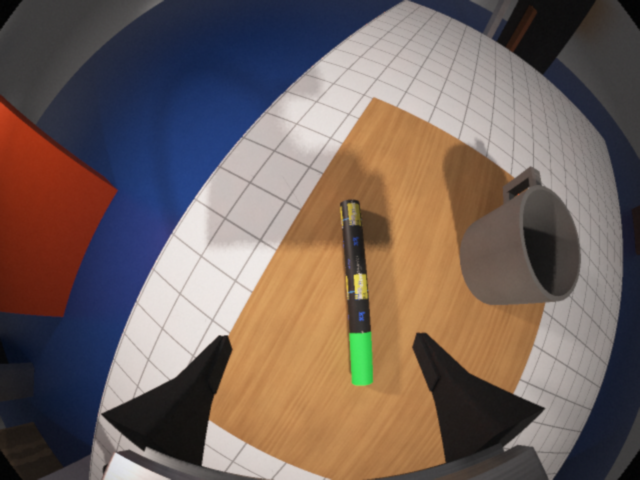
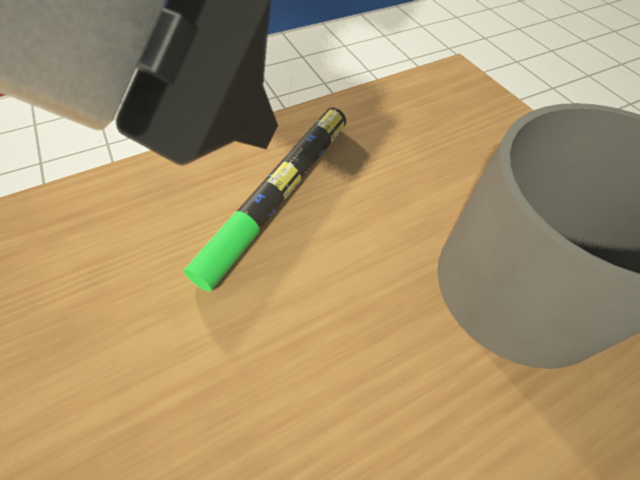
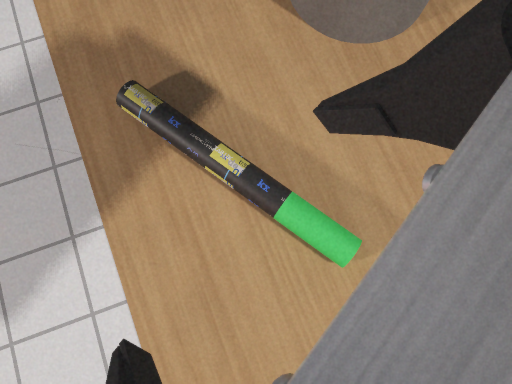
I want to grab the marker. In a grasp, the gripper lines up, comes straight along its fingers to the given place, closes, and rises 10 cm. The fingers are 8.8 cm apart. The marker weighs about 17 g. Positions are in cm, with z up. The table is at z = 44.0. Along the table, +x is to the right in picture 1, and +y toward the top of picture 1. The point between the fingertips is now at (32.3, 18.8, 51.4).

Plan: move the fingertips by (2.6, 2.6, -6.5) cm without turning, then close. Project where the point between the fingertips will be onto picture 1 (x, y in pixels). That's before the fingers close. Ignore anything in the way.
(357, 293)

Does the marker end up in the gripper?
Yes.

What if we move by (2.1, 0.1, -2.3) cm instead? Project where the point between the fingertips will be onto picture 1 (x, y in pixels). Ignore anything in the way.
(360, 335)

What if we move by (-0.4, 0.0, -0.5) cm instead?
(313, 343)

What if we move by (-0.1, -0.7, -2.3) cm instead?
(320, 350)

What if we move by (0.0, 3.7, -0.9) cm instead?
(322, 268)

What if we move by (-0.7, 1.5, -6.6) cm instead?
(312, 308)

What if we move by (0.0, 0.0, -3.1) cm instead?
(322, 336)

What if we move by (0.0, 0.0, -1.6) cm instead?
(322, 340)
